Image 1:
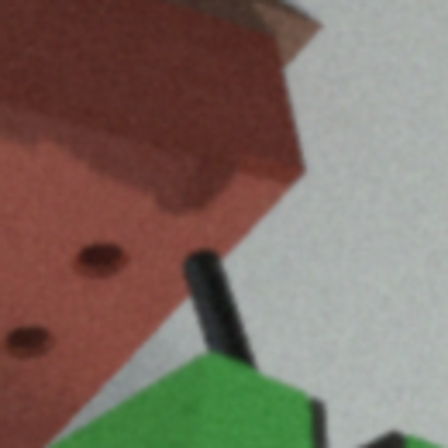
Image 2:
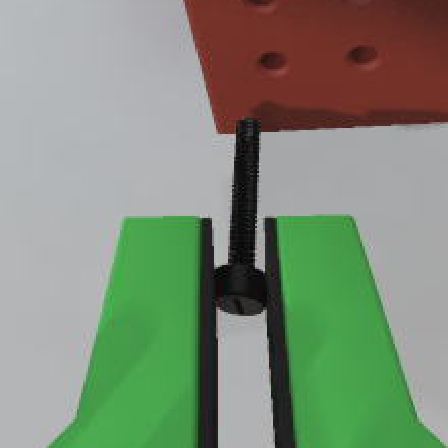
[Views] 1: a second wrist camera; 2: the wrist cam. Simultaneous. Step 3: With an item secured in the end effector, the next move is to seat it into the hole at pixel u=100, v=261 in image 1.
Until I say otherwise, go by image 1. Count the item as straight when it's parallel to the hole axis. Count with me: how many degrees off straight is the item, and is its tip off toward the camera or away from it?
4 degrees, away from the camera.
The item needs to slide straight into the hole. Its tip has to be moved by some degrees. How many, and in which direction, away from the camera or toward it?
4 degrees, toward the camera.
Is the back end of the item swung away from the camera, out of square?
No
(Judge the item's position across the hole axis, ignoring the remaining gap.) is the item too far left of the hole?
no
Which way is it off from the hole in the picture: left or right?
Right
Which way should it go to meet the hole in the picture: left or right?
Left
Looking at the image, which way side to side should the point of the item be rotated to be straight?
Right
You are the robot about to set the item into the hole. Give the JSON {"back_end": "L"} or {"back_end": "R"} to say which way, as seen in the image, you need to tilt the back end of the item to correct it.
{"back_end": "L"}
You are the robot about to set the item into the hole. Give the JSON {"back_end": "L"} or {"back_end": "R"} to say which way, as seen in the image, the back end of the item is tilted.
{"back_end": "R"}
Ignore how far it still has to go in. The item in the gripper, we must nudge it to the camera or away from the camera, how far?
Away from the camera, 2.9 mm.
